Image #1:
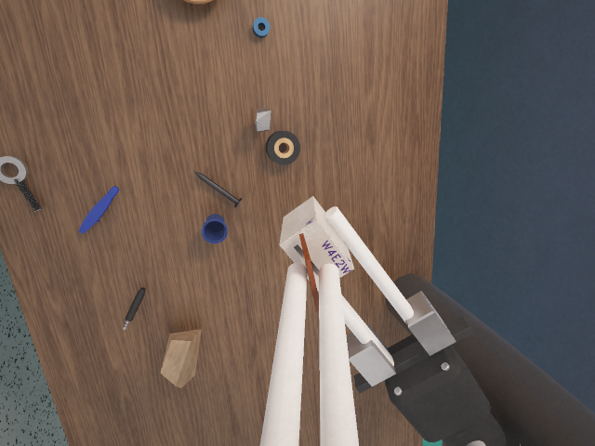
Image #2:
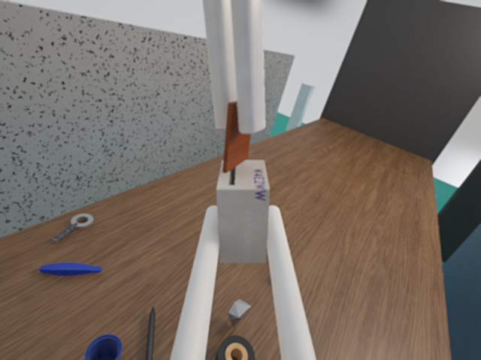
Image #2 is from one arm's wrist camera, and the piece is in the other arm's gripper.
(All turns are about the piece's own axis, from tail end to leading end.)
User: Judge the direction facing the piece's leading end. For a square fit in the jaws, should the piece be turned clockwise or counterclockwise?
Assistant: Counterclockwise
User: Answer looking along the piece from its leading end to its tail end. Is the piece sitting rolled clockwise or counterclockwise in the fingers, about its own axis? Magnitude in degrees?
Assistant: Clockwise, 12°
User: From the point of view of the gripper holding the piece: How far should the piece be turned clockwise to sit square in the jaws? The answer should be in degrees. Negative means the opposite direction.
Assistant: 12
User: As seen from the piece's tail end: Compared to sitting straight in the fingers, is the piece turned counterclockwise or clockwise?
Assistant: Counterclockwise
